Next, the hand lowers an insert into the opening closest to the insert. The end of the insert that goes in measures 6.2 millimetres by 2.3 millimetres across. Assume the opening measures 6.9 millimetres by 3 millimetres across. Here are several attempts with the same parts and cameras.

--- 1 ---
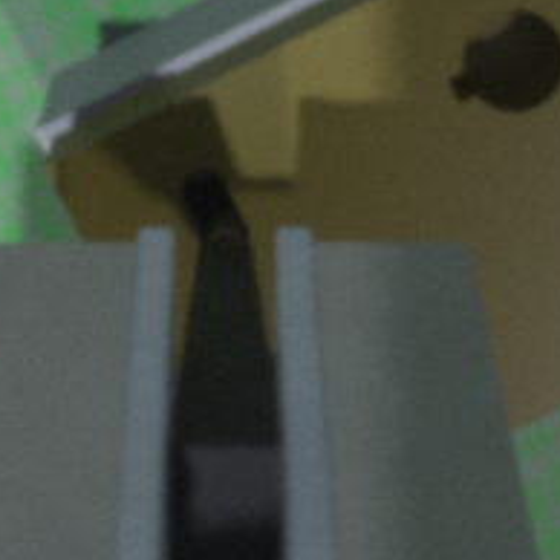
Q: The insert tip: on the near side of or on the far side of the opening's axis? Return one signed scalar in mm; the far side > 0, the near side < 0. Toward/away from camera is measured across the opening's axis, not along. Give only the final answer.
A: 1.6
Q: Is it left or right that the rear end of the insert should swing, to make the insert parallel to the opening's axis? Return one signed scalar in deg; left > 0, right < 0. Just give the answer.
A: 0
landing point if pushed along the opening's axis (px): (225,234)

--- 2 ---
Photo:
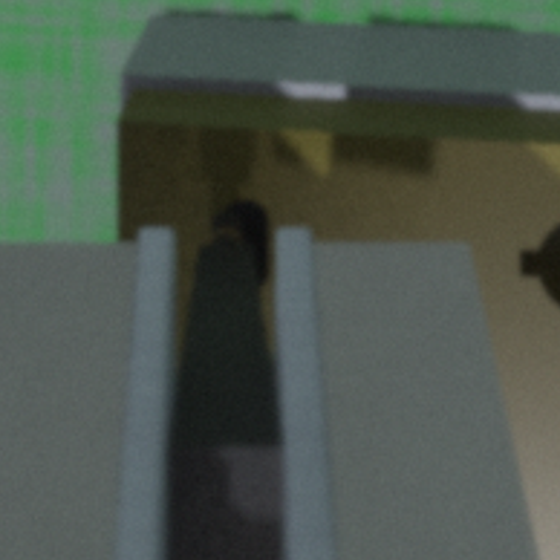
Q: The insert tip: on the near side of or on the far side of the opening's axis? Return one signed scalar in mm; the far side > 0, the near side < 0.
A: -0.4
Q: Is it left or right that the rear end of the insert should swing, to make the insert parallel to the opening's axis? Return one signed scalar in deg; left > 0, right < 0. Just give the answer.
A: 7
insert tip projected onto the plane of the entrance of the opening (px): (229,235)

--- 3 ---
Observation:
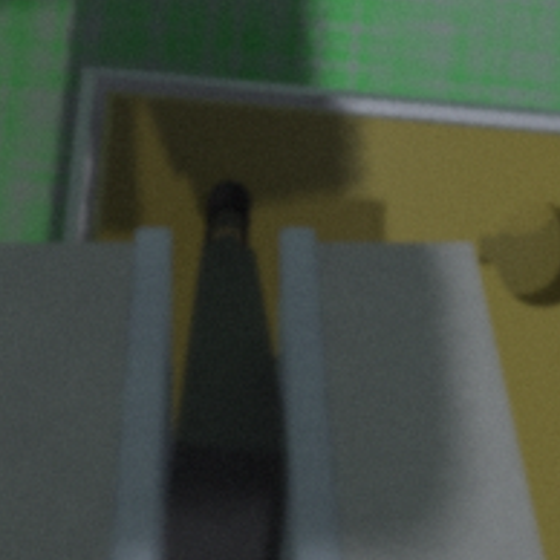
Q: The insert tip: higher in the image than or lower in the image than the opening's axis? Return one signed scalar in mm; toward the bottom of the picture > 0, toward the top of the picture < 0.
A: 0.6
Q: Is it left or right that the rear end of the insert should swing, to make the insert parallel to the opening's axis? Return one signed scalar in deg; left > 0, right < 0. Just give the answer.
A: -9
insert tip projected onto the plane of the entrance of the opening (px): (213,237)

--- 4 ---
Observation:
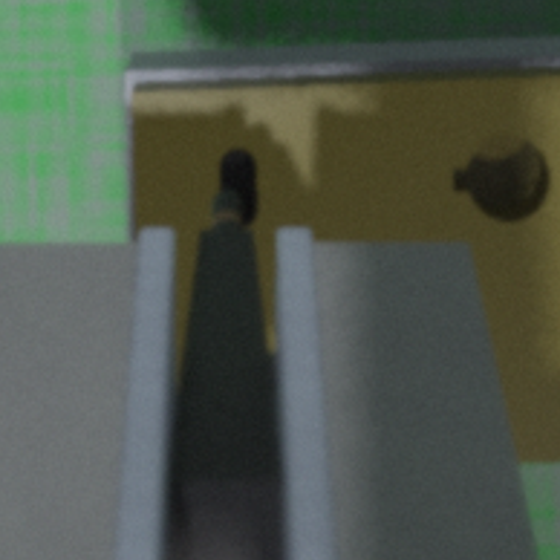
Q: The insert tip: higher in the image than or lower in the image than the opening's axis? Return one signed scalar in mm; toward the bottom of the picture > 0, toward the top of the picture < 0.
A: -4.8
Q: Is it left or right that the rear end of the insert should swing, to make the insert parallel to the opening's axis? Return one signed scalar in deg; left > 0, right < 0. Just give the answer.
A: 0
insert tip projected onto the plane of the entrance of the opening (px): (229,138)

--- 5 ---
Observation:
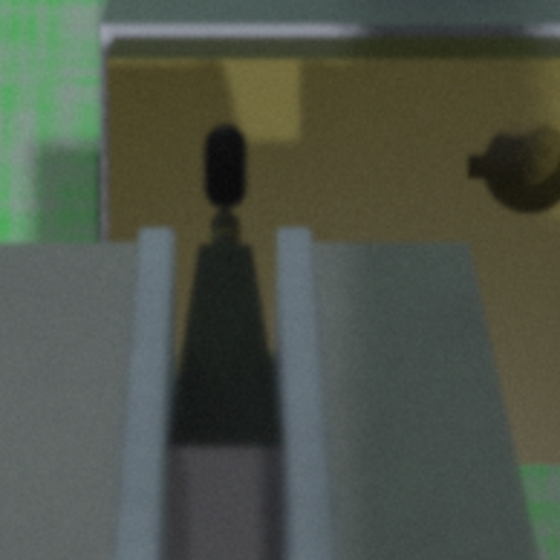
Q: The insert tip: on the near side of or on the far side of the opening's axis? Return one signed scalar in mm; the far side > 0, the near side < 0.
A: 0.0
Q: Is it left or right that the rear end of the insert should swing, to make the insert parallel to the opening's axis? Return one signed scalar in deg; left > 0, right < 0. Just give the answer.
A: 0
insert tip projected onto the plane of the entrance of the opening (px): (225,167)

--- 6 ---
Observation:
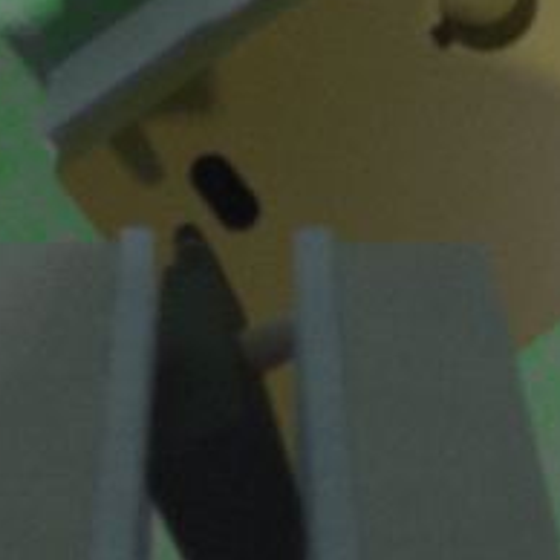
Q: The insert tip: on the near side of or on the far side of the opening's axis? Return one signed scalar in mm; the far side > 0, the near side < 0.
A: 1.4
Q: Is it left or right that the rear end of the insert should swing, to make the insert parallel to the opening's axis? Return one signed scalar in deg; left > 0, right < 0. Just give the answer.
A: 1
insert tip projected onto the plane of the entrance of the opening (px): (196,211)
